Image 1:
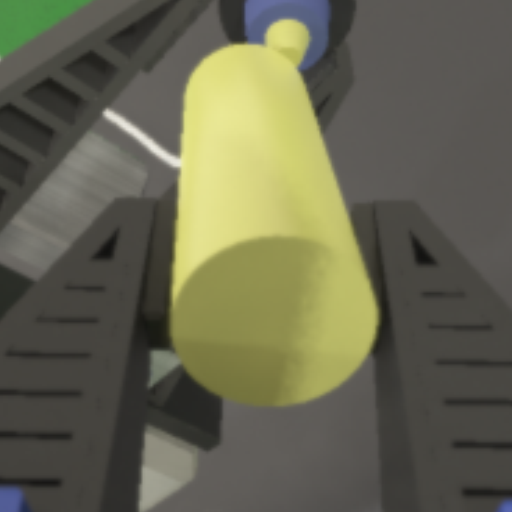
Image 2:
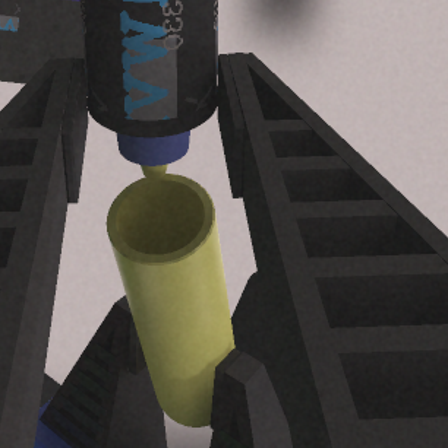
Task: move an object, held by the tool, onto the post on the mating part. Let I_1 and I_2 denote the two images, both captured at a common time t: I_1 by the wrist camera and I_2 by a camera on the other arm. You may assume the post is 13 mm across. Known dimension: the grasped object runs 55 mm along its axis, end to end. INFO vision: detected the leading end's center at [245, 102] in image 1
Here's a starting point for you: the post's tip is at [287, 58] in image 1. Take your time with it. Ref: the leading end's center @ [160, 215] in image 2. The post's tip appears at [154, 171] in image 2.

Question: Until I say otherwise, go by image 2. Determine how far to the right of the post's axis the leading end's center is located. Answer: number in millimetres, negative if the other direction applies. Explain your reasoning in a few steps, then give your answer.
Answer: Leading end at [160, 215], post at [154, 171]
Gap along the axis ≈ 2.5 mm
Pushed straight on, it lands at [159, 202]
Its miss has a component of 4.5 px right
Scale that way ≈ 6.13 px/mm
Offset = 4.5 / 6.13 = 0.7 mm
Answer: +0.7

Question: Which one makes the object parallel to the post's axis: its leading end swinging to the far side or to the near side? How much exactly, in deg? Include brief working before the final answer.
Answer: Leading end at [160, 215]
50 mm back along its center line: [194, 369]
If it were straight, that would be at [166, 436]
The difference has a component of 58.2 px to the far side
At about 4.62 px/mm, that's 58.2 / 4.62 = 12.6 mm
Its tail end leans asin(12.6 / 50) = 15° that way, so its leading end points to the near side
Answer: 15° to the far side

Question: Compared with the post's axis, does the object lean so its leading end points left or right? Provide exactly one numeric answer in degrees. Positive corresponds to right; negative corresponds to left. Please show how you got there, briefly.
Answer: Leading end at [160, 215]
50 mm back along its center line: [194, 369]
If it were straight, that would be at [166, 436]
The difference has a component of 31.2 px right
At about 5.17 px/mm, that's 31.2 / 5.17 = 6.0 mm
Its tail end leans asin(6.0 / 50) = 7° that way, so its leading end points left
Answer: -7

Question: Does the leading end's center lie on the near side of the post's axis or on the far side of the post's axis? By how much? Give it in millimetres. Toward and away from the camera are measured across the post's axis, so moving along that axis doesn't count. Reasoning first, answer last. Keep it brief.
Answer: Image 2: leading end at [160, 215], post at [154, 171]
Image 1: leading end at [245, 102], post at [287, 58]
Let g be the gap along the axis, d the offset away from image 2's camera, and s the offset to the right in image 2
s ≈ 0.7 mm
In image 2 it looks 6.8 mm out along the axis: 0.82 g - 0.57 d = 6.8
In image 1 it looks -6.2 mm across the axis (right is positive): 0.68 d - 0.73 s = -6.2
Solving: g = 2.5 mm, d = -8.4 mm
Answer: 8.4 mm to the near side

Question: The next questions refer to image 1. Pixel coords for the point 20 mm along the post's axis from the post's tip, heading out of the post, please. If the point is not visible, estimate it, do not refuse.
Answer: [289, 147]

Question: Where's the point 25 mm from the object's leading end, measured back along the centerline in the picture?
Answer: [255, 175]

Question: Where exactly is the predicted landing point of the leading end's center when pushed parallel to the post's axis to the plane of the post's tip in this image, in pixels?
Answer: [246, 92]
